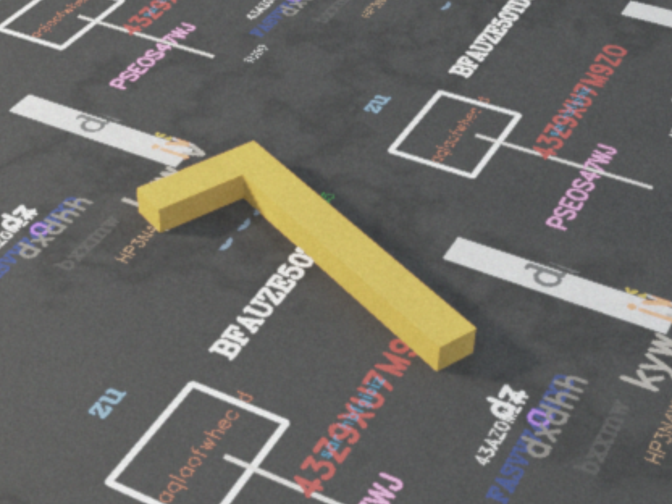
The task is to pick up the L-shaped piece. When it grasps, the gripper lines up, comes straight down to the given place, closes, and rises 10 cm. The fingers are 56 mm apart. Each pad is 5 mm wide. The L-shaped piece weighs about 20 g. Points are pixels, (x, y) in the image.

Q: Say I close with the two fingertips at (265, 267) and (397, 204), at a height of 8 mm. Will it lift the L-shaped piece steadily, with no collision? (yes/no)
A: yes
